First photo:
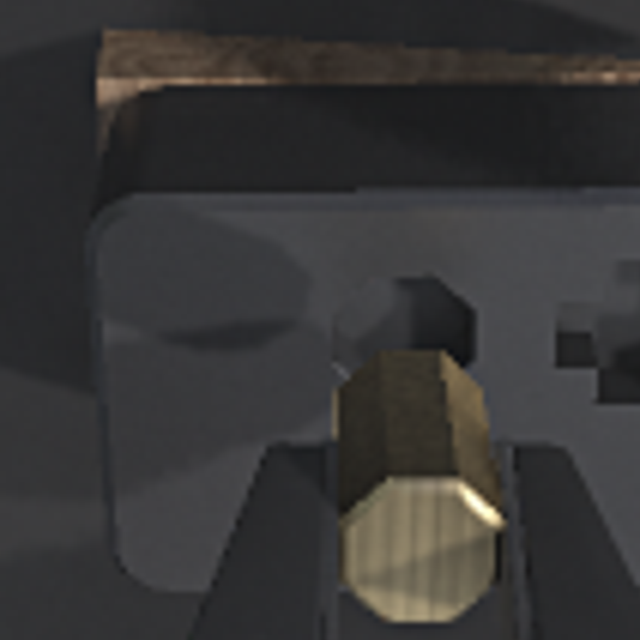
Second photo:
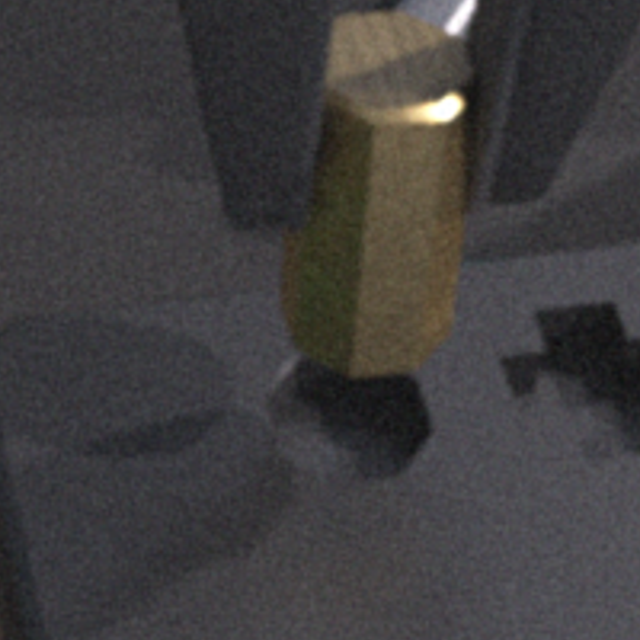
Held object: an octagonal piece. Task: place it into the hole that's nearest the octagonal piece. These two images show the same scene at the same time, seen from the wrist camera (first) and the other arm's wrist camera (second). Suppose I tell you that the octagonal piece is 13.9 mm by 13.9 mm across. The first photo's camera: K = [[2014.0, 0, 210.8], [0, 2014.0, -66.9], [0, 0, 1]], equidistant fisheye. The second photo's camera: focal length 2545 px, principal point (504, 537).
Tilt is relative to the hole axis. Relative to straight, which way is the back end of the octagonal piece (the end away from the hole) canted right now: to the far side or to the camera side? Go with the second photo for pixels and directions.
Far side
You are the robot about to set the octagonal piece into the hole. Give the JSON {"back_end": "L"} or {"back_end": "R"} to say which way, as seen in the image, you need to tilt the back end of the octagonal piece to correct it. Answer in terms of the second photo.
{"back_end": "R"}
